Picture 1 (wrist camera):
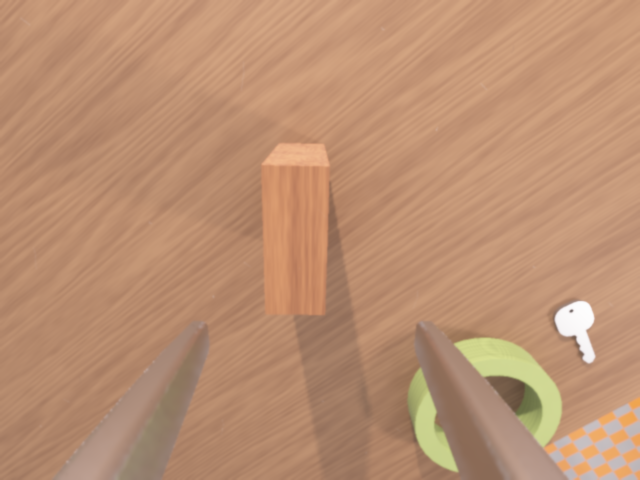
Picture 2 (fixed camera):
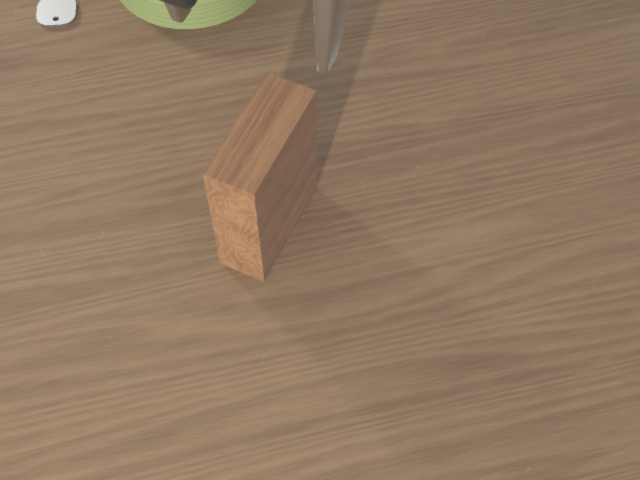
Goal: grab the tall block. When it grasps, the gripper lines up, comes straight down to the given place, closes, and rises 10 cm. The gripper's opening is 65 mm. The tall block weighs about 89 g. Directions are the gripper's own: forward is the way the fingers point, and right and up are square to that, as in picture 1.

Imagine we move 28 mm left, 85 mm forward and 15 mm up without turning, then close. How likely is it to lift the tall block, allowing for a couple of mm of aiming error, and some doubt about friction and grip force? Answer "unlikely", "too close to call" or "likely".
too close to call

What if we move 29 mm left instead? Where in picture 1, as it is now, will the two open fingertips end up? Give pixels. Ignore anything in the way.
(116, 335) and (324, 335)

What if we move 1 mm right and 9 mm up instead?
(209, 310) and (421, 309)

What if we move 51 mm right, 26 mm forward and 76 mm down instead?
(352, 448) and (497, 447)

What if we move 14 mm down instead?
(212, 371) and (411, 371)
